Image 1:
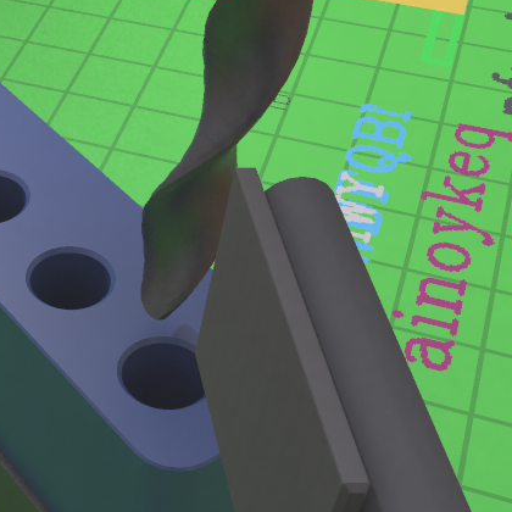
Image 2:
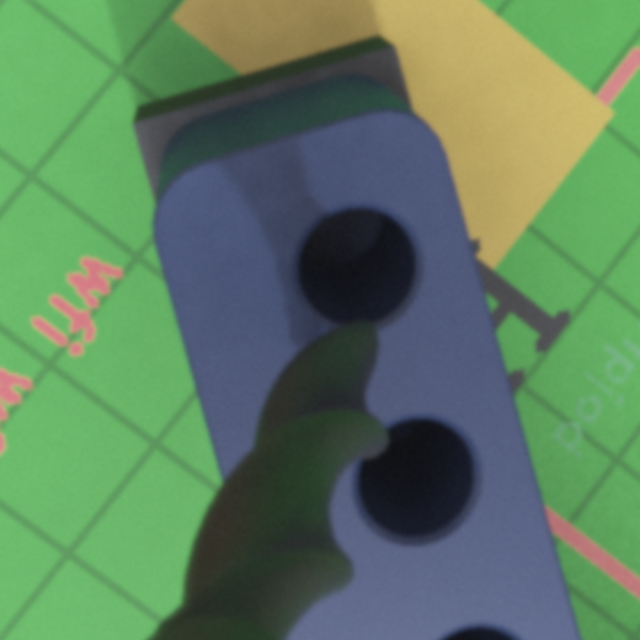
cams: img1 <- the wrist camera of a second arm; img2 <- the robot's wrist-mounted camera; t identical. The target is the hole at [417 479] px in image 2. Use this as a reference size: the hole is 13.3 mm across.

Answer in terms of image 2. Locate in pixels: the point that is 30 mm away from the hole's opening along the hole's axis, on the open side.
(461, 591)

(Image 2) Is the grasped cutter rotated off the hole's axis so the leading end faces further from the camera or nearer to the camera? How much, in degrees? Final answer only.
4 degrees further

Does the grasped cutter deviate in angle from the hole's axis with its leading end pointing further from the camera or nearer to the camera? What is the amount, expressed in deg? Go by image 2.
4 degrees further

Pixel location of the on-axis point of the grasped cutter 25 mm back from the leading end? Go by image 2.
(314, 452)

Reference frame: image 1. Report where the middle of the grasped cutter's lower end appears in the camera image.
(158, 292)

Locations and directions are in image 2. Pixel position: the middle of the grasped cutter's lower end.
(344, 374)

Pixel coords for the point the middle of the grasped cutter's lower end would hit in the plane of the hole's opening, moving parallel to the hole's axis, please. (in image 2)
(338, 355)

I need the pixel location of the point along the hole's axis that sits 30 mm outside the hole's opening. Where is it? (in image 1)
(75, 132)

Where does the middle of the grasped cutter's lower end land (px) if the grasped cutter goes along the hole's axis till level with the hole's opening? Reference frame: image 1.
(154, 325)

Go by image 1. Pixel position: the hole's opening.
(70, 277)

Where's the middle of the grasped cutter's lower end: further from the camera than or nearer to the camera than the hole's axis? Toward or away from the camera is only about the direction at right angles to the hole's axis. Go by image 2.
Nearer

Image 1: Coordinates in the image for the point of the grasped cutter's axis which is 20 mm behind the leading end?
(196, 189)

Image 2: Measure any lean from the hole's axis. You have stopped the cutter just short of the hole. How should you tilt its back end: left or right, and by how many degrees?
Right, 11°

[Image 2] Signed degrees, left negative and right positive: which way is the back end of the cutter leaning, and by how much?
-11°

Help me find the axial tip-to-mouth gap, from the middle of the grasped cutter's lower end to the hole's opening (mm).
7.4
